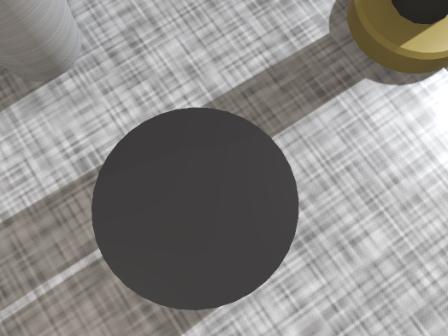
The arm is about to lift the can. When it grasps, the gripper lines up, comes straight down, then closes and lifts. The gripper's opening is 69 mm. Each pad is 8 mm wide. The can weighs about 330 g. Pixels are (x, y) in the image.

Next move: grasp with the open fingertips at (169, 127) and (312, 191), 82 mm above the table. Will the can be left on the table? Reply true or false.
true
